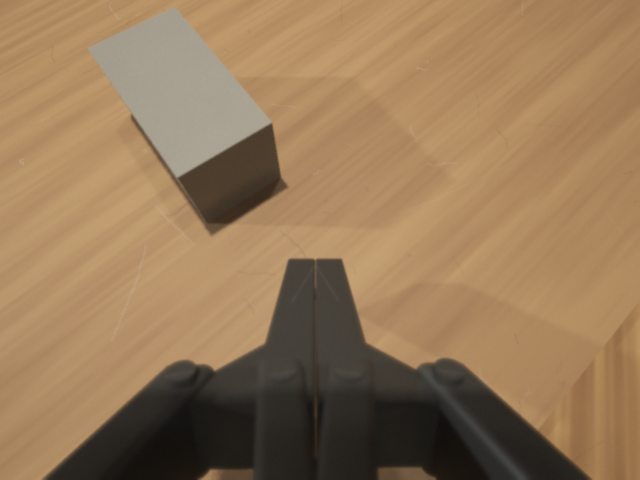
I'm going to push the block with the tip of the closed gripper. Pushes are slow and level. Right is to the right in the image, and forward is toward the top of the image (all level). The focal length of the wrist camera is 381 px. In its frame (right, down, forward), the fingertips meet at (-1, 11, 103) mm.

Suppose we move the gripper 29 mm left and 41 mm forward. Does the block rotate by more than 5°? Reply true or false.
false

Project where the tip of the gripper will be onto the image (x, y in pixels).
(221, 152)

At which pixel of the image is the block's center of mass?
(191, 117)

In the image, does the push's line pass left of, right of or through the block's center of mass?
Through it

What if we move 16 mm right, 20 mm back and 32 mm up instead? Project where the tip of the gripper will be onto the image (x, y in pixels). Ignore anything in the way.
(406, 345)
